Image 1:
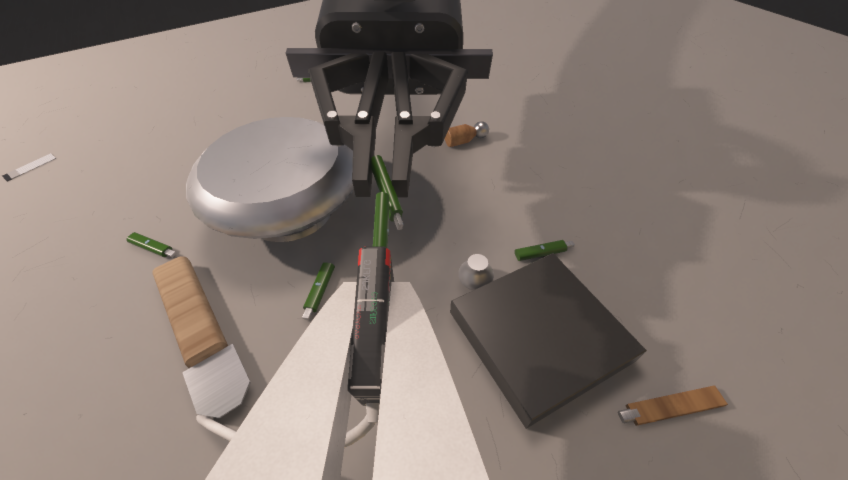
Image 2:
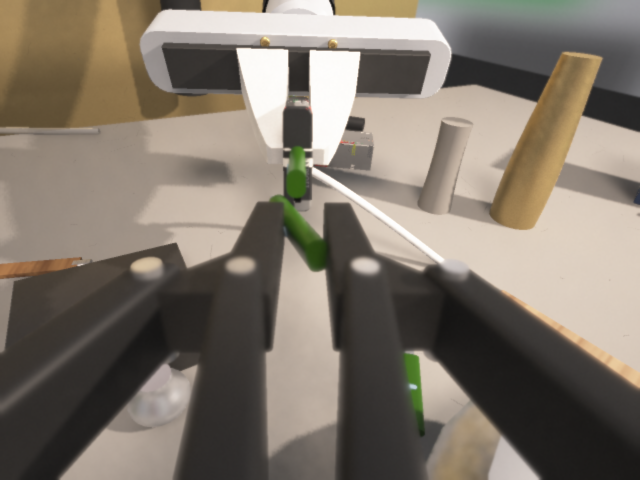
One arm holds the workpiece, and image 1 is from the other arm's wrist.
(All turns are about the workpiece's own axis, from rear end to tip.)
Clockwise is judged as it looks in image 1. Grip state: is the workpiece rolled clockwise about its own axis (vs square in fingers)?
Yes

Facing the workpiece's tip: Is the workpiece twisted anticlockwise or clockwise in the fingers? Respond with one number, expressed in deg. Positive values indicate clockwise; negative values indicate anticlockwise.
13.3

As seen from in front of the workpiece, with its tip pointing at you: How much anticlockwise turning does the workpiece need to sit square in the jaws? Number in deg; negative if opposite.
13.3

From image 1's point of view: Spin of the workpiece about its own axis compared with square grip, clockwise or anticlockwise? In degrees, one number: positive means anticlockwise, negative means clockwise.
-13.3
